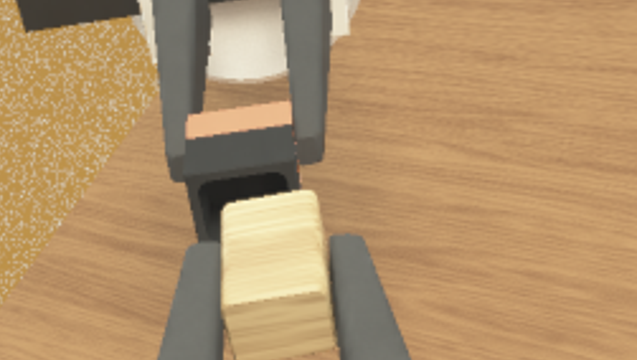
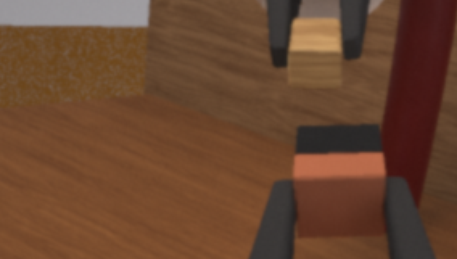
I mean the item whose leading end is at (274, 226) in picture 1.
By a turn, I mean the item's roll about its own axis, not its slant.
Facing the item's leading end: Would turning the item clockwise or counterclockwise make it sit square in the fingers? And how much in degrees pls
Counterclockwise, 8 deg
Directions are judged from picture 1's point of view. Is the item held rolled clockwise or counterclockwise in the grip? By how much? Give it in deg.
Counterclockwise, 8 deg
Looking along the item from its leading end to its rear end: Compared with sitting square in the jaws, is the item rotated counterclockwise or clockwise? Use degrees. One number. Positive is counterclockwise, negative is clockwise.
-8
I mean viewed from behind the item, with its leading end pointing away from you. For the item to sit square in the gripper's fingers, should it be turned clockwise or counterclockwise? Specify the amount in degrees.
Clockwise, 8 deg
